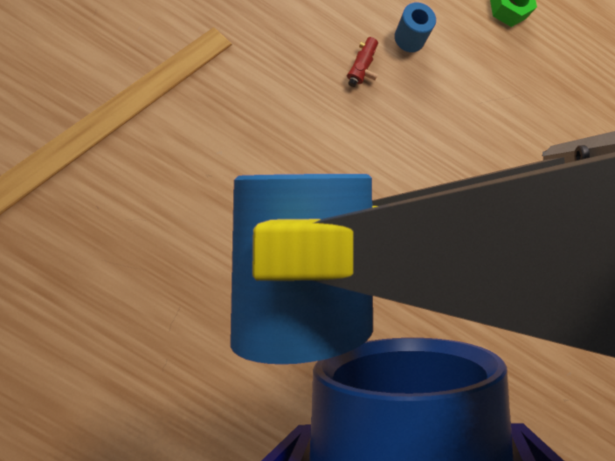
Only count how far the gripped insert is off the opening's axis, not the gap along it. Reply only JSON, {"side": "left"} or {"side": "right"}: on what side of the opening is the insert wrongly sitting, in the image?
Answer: {"side": "left"}
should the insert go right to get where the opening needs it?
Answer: yes
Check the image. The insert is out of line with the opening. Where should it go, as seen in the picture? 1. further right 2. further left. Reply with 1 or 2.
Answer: 1
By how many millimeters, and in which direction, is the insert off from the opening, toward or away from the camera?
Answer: 1 mm toward the camera
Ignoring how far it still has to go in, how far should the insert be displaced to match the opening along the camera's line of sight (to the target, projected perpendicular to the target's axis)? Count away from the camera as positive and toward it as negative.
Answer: +1 mm
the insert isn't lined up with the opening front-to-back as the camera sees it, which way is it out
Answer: forward, toward the camera
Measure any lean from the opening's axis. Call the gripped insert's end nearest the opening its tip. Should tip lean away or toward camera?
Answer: toward
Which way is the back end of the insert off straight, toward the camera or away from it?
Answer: Toward the camera, by 8°.
